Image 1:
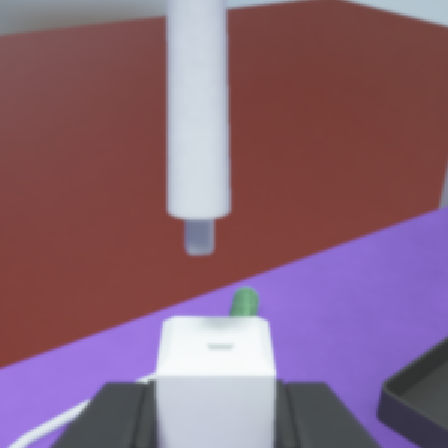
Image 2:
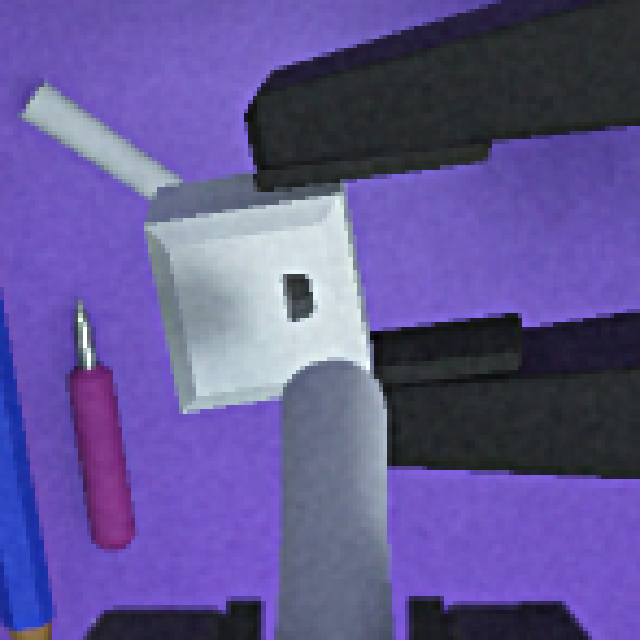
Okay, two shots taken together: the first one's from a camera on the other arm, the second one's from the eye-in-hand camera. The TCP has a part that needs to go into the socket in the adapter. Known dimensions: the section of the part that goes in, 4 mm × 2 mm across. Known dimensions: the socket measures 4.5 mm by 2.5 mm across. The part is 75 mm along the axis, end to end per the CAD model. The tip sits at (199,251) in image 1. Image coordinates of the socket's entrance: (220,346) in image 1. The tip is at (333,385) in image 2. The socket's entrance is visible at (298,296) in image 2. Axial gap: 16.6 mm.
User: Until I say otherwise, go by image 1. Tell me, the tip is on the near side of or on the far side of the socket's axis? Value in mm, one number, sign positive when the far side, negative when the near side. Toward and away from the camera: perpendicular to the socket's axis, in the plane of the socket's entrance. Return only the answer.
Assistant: -2.6
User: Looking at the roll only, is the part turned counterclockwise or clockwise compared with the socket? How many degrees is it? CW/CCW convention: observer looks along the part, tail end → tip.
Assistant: counterclockwise, 1°
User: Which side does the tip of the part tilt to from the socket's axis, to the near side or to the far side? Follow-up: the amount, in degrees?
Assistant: 0°
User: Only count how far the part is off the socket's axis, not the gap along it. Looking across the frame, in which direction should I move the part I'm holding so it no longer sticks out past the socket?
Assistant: To the right.
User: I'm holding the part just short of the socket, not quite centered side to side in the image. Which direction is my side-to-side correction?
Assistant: Rightward.
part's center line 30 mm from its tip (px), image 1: (196,29)
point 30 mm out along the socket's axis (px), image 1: (221,154)
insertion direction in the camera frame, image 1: [0.00, 0.93, 0.38]
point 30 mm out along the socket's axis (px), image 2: (291,411)
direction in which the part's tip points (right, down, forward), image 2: [-0.05, -0.28, 0.96]
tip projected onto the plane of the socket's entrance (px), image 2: (333,324)
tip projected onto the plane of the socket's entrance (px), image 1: (200,355)
